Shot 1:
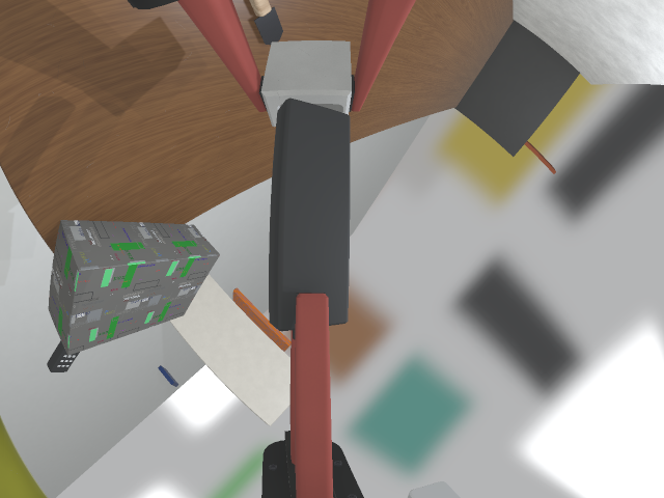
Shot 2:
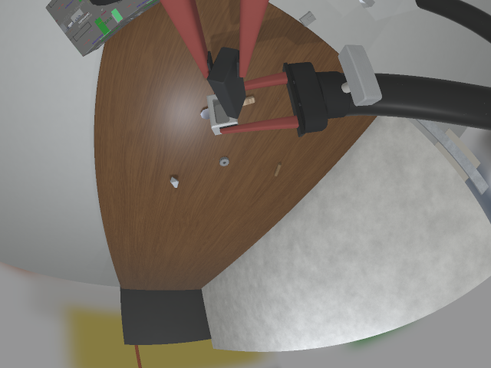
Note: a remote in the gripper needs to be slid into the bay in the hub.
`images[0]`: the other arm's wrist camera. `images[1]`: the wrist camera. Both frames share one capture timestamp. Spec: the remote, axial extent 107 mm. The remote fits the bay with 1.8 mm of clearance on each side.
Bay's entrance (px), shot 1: [310, 113]
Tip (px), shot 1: [314, 111]
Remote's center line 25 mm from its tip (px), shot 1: [312, 154]
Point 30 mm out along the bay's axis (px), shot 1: [308, 154]
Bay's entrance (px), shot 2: [221, 109]
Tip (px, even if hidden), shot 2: [236, 105]
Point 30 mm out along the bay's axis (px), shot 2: [218, 102]
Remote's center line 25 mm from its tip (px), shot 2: [234, 98]
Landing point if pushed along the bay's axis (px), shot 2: [236, 109]
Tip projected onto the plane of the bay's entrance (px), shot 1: [315, 90]
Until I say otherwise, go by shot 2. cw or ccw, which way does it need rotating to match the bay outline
ccw
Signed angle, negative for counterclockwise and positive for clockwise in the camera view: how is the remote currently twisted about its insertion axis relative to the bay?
29°
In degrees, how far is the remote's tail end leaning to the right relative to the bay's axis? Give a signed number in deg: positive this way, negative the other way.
-6
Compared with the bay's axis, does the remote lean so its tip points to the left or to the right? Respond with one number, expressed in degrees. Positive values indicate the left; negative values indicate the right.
-6
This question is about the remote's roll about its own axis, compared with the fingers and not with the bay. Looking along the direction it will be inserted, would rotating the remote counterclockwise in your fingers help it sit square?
Yes
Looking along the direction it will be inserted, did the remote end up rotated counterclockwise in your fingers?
No
